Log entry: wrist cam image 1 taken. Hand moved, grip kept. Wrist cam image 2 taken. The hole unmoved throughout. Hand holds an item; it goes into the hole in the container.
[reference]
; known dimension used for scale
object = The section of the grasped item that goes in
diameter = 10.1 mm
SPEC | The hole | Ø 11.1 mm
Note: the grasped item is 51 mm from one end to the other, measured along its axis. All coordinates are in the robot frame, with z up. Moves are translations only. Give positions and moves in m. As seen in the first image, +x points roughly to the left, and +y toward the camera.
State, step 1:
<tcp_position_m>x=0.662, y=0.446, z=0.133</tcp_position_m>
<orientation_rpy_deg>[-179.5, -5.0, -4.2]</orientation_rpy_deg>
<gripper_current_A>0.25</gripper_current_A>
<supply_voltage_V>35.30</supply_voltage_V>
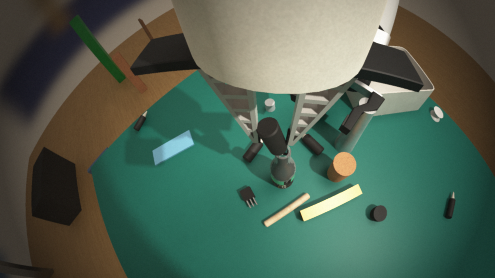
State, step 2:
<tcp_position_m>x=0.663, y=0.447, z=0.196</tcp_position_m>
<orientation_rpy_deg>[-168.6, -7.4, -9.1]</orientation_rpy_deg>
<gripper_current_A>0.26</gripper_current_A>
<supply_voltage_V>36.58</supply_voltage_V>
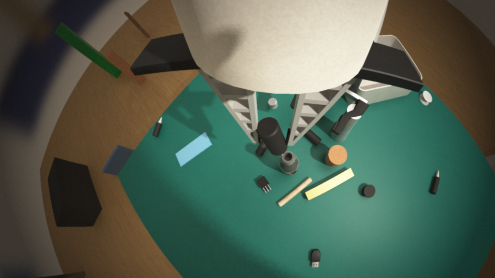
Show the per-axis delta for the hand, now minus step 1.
x=0.001, y=0.001, z=0.063

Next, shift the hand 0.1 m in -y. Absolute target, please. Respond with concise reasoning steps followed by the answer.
Now at x=0.663, y=0.447, z=0.196
Move by x=0.000, y=-0.100, z=0.000
x: 0.663 + 0.000 = 0.663
y: 0.447 - 0.100 = 0.347
z: 0.196 + 0.000 = 0.196
Final answer: x=0.663, y=0.347, z=0.196
